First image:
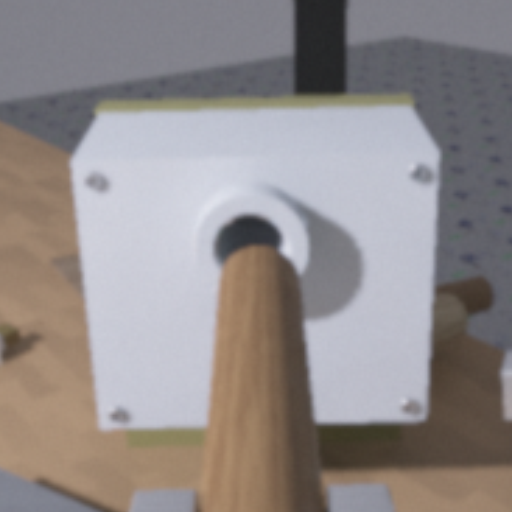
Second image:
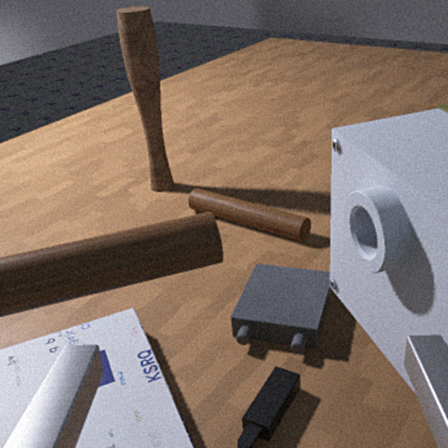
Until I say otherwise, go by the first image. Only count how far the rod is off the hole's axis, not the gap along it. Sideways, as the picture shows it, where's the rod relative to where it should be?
Too far right
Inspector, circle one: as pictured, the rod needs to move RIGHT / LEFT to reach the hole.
Left
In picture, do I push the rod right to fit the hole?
No
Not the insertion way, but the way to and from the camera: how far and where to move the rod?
14.2 mm farther from the camera
